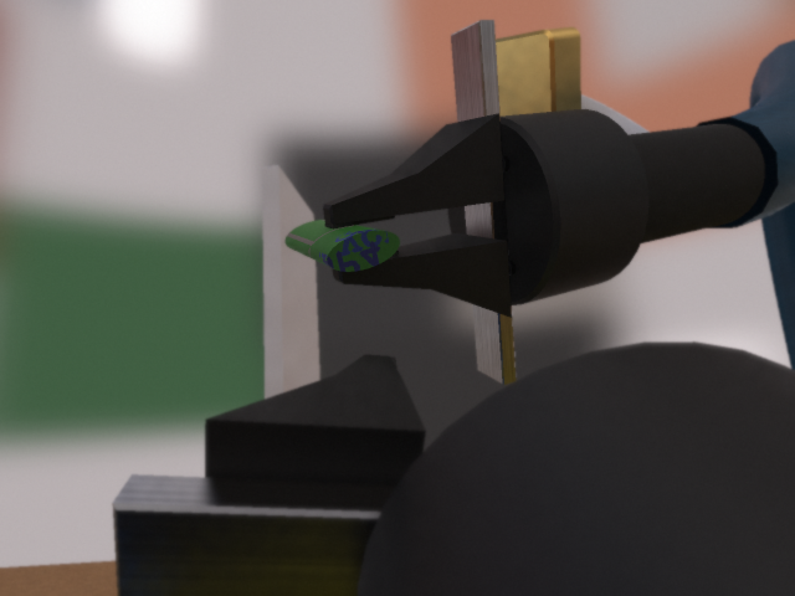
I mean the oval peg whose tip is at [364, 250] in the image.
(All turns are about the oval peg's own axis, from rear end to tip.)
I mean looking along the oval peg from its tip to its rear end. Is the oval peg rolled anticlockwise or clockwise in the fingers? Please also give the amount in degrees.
6 deg anticlockwise
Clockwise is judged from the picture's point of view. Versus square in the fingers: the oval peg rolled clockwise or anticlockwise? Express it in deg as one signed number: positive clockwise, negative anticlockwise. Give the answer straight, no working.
-6
